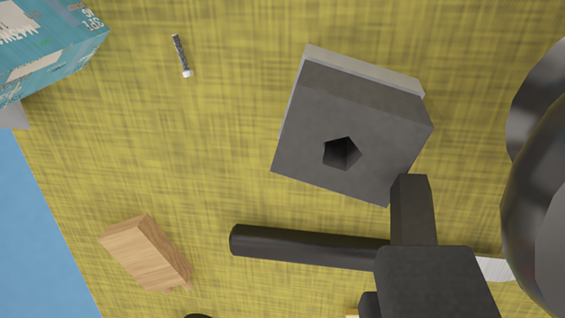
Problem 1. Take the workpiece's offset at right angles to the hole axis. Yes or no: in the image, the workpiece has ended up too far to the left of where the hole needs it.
No

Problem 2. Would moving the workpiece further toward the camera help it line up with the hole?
Yes

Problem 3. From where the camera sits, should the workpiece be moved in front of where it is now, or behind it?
in front

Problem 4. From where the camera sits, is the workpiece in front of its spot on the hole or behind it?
behind

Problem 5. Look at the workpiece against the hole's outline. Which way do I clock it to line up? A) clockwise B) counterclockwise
B

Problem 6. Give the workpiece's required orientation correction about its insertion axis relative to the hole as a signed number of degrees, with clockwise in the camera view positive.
-14°

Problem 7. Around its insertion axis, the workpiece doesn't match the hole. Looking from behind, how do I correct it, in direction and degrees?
Counter-clockwise by 14°

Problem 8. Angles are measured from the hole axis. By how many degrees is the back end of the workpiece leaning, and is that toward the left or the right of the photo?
6°, toward the left.

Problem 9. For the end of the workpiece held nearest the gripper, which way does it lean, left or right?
left

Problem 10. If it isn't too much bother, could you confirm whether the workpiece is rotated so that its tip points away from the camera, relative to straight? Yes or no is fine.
No
